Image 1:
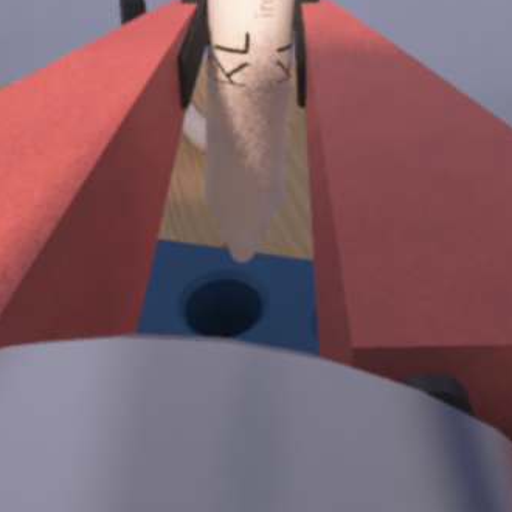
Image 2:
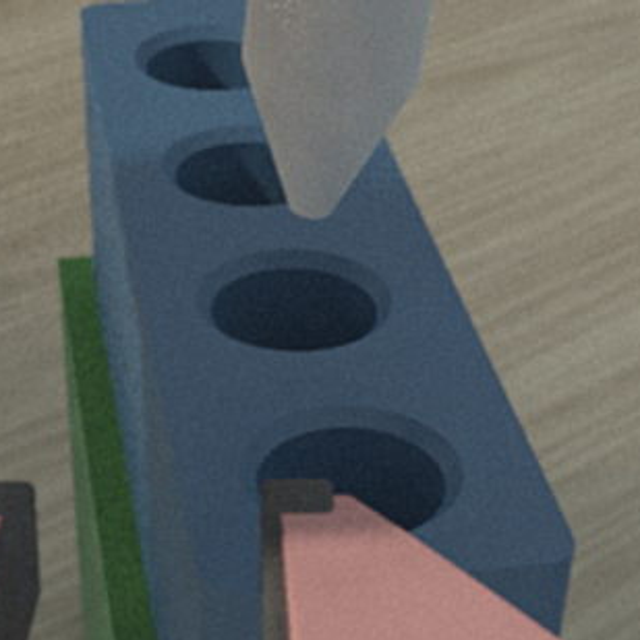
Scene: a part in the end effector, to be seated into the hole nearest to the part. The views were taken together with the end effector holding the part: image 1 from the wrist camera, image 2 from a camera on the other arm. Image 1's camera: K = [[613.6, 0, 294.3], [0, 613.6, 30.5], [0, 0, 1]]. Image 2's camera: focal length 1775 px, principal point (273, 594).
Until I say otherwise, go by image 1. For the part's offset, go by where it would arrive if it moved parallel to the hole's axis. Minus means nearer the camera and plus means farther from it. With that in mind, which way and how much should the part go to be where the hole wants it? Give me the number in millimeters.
+1 mm

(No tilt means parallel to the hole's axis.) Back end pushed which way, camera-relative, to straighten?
Toward the camera.

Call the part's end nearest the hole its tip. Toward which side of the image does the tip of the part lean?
Left

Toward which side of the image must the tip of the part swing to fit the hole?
Right

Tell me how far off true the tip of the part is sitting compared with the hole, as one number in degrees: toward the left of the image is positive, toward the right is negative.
3°

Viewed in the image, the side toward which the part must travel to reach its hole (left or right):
Left

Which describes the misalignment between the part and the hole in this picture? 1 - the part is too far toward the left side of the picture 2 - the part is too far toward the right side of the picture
2
